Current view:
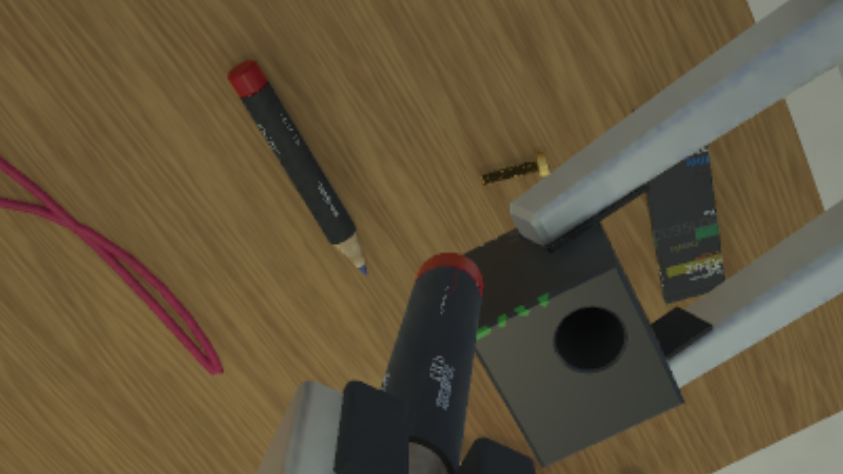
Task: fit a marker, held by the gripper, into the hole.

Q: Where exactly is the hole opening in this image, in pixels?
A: [590, 340]
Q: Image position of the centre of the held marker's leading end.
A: [449, 283]
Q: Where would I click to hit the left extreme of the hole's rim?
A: [556, 347]
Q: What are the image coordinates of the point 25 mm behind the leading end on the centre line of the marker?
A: [438, 331]
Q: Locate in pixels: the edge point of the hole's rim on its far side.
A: [596, 370]
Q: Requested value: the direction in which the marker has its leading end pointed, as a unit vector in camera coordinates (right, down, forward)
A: [0.09, -0.48, 0.87]
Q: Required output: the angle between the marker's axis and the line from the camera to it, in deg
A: 17
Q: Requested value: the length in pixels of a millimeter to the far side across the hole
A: 4.9
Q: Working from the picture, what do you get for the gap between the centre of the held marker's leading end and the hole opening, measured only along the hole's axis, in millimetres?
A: 6.6
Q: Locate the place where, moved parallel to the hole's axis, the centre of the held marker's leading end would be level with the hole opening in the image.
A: [448, 268]
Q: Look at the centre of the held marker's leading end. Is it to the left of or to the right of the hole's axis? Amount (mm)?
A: 21.6 mm left
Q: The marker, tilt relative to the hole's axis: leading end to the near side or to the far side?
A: Far side
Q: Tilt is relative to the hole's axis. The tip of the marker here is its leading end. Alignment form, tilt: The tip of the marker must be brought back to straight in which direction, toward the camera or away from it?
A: The tip must be brought back 7° toward the camera.
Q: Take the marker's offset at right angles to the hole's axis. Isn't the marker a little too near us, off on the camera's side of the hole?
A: Yes
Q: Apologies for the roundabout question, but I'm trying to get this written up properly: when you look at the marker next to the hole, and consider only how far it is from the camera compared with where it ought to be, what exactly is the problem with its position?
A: It's too close to the camera
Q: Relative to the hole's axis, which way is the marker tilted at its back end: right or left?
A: Left
